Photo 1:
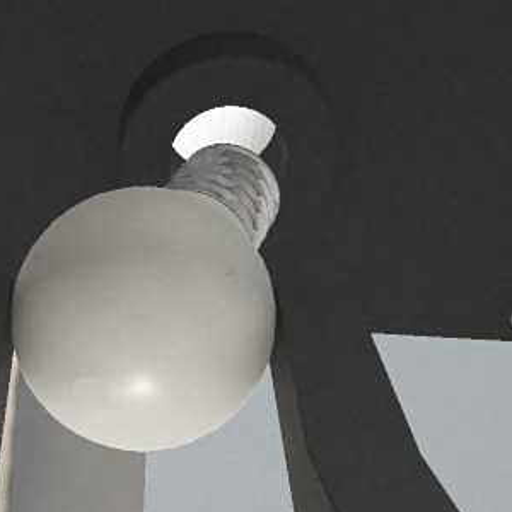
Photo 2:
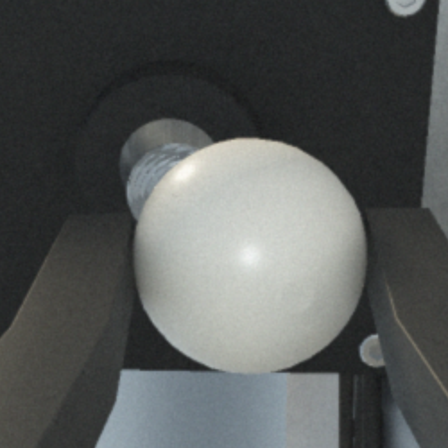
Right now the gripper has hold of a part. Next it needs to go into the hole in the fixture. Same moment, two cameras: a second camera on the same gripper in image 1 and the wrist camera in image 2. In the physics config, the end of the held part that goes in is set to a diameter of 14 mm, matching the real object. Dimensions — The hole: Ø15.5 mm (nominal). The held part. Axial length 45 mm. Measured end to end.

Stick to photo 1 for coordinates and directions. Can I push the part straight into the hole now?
Not yet. Swing the part's tail end 21 deg right, pivoting on its leading end. Then slide it straight in.
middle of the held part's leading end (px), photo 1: (229, 190)
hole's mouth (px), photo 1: (227, 161)
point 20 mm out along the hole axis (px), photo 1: (238, 233)
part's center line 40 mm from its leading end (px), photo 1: (111, 364)
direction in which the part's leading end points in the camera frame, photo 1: [0.43, -0.56, 0.71]
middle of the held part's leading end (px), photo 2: (170, 186)
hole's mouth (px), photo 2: (170, 167)
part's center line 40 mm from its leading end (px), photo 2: (278, 280)
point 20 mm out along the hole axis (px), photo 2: (163, 216)
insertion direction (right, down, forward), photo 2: [-0.02, -0.38, 0.93]
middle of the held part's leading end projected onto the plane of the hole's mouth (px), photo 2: (172, 167)
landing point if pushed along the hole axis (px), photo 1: (225, 162)
